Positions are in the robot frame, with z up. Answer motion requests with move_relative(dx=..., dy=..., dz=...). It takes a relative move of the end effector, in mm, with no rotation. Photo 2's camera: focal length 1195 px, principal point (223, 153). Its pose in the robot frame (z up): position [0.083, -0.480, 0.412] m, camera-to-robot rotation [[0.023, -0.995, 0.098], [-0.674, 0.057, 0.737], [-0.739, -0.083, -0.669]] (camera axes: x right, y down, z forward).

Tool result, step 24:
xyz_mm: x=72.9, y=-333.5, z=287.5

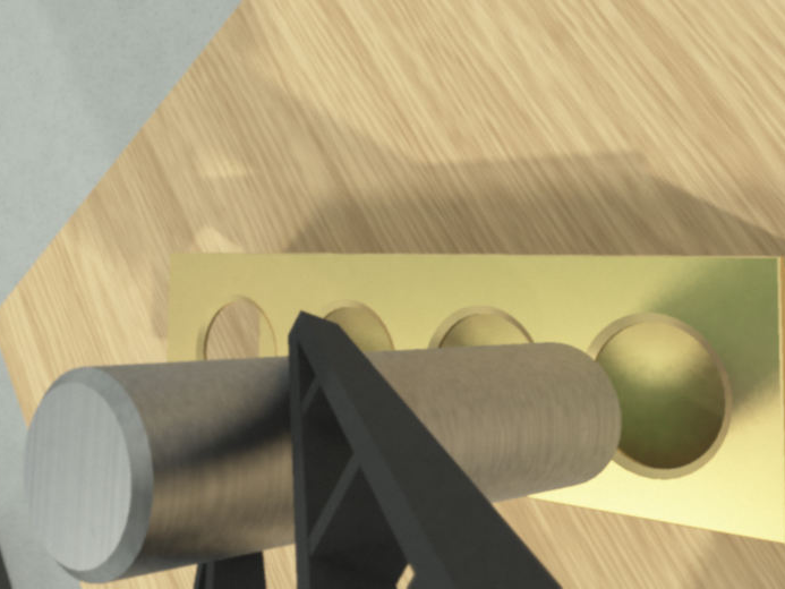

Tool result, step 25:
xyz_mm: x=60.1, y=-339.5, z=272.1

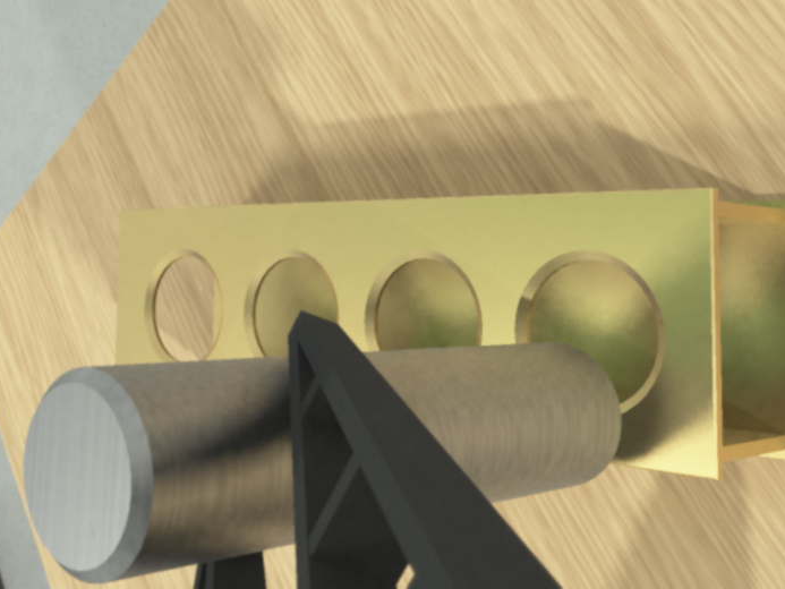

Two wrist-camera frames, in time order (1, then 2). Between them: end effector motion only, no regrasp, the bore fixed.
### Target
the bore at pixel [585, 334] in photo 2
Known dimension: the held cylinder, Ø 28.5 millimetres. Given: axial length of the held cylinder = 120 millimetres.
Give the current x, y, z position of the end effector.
x=60.1, y=-339.5, z=272.1
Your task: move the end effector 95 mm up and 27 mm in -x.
move_relative(dx=-27.0, dy=0.0, dz=95.0)
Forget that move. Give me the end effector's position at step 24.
x=72.9, y=-333.5, z=287.5
